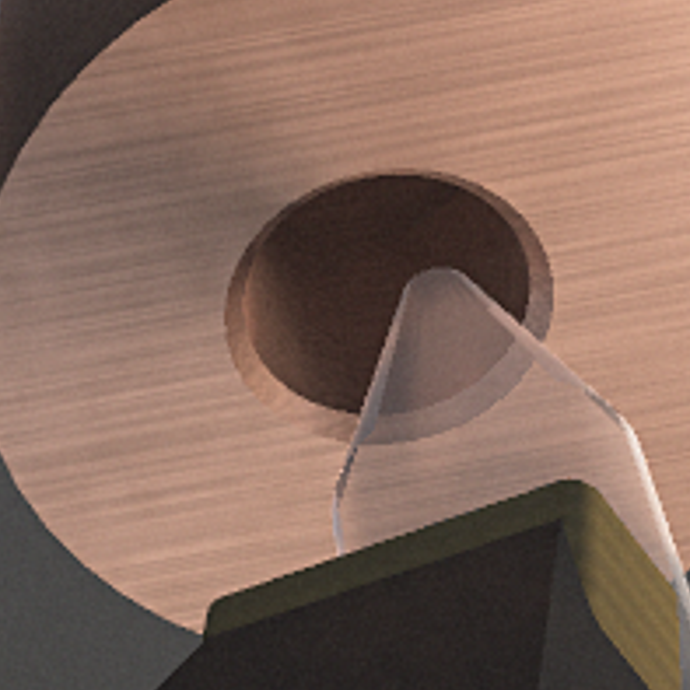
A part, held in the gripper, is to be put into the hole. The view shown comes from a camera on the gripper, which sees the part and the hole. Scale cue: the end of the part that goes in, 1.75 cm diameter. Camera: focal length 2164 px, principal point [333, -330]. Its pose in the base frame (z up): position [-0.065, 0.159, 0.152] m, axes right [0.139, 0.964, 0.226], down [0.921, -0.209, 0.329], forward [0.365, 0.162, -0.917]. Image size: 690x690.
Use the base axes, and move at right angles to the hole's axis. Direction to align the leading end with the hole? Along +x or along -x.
+x
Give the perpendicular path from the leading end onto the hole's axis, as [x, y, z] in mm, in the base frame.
[3.5, -2.9, -0.4]
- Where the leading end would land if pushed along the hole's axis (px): [428, 256]
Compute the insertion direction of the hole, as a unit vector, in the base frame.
[0.00, 0.13, -0.99]
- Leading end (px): [437, 295]
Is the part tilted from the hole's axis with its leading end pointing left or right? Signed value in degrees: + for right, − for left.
-1
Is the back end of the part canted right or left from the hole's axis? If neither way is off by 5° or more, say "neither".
neither
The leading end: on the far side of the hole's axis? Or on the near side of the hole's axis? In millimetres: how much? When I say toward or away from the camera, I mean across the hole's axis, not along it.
3.4 mm to the near side
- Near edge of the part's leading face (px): [431, 268]
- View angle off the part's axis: 44°
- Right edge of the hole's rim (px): [532, 278]
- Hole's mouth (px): [390, 310]
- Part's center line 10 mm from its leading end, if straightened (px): [462, 403]
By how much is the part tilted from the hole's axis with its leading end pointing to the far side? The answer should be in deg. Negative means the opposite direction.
-6
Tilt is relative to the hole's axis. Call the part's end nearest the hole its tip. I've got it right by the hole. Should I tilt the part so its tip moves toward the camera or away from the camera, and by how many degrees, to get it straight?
Tip away from the camera, 6°
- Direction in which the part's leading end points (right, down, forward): [-0.14, -0.45, 0.88]
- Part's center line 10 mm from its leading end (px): [468, 417]
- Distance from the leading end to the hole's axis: 4.6 mm
